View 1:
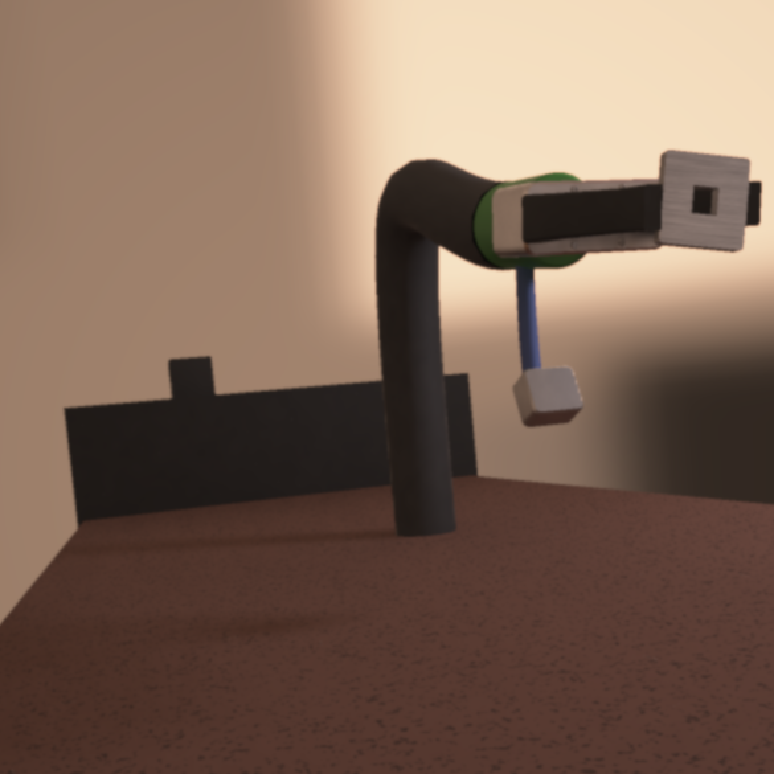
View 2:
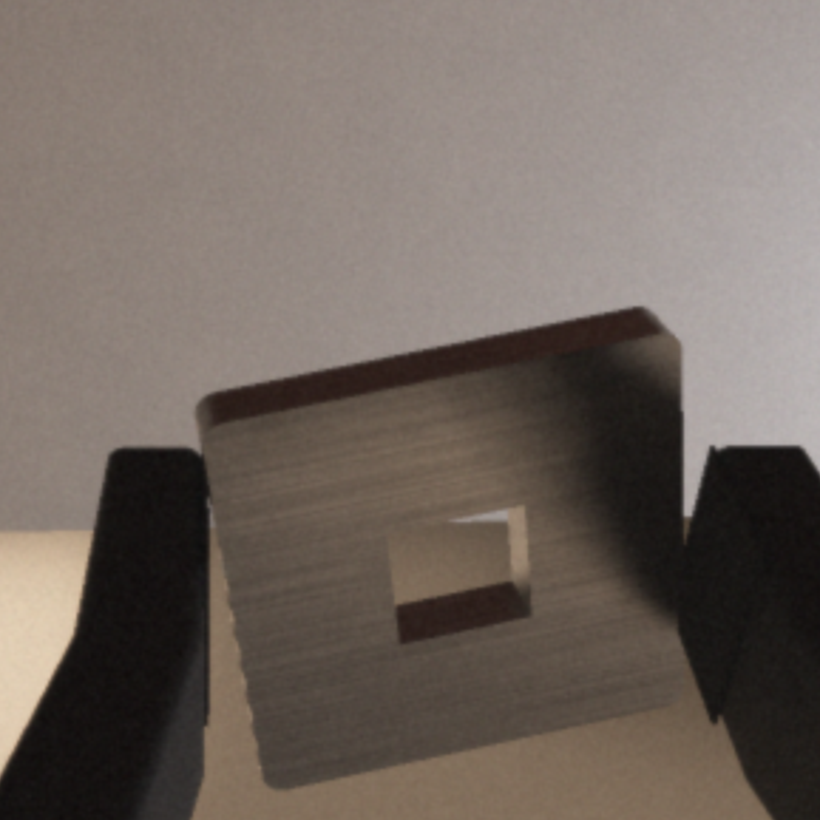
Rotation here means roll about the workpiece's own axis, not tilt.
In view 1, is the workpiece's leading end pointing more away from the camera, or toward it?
Toward

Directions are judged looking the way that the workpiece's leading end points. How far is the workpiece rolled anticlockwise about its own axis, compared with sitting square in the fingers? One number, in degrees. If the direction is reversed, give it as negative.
9
